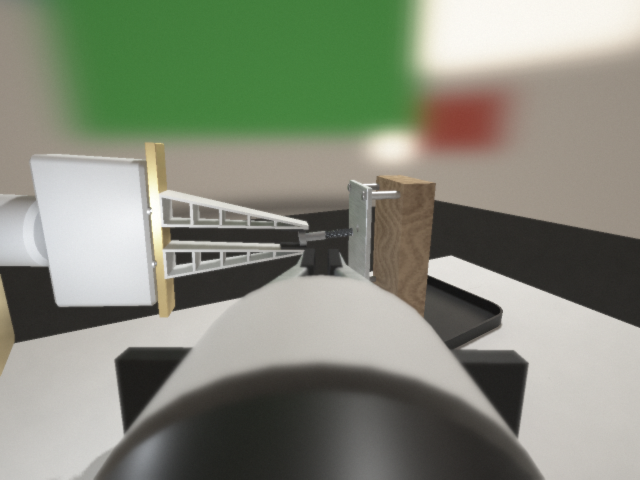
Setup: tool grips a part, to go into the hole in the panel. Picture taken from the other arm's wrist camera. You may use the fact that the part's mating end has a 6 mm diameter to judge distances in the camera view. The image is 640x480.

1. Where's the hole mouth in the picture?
(357, 228)
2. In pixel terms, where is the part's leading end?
(352, 231)
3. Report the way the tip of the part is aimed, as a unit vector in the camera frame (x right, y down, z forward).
[0.99, -0.12, 0.01]
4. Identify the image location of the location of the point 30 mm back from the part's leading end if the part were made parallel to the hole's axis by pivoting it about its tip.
(310, 233)
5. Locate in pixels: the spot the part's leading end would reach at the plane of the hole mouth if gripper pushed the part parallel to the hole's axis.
(361, 231)
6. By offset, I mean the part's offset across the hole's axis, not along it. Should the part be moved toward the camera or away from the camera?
away from the camera
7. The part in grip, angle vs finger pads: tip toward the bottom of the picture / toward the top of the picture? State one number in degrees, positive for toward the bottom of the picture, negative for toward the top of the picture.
-10
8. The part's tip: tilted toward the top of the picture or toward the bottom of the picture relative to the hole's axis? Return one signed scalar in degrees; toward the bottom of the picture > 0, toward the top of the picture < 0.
-4
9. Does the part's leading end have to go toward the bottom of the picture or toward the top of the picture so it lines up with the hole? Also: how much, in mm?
Up, 2 mm
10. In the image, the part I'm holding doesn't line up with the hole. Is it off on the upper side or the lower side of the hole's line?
lower
